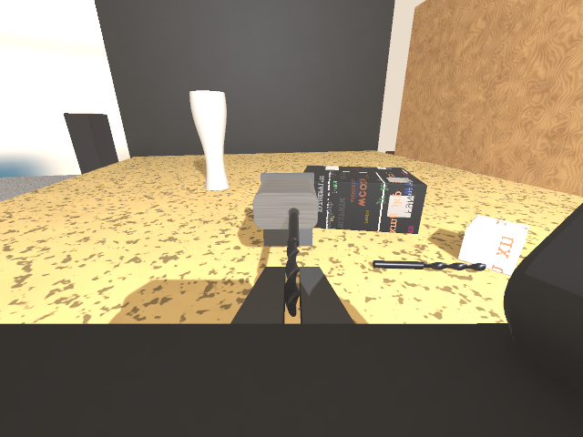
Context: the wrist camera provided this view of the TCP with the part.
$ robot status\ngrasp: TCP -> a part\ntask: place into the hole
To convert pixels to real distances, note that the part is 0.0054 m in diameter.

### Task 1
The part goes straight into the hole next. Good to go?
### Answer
Yes. It's lined up and straight, so push it straight in.
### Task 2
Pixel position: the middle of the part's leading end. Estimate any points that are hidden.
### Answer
(293, 216)
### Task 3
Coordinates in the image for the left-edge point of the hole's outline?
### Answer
(288, 213)
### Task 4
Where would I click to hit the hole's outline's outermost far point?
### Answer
(293, 218)
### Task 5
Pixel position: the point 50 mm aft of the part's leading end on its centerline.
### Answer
(292, 263)
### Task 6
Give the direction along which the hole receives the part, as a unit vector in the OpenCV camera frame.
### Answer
[0.01, -0.36, 0.93]
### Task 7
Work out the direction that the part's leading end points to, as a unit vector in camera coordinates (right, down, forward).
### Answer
[0.01, -0.36, 0.93]
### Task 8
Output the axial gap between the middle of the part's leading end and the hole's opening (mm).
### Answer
5.4 mm
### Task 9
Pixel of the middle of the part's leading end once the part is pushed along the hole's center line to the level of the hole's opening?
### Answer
(293, 213)
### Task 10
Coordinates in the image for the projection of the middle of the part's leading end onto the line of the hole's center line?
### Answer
(293, 216)
